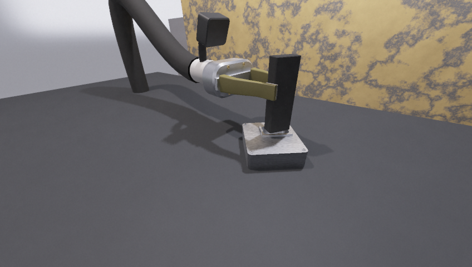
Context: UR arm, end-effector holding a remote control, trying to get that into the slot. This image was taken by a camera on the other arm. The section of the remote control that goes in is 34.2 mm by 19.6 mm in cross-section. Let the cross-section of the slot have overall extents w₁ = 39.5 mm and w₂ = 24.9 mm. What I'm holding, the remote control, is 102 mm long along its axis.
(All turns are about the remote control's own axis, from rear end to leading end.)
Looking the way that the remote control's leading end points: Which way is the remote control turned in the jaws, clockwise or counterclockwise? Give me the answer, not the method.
Clockwise
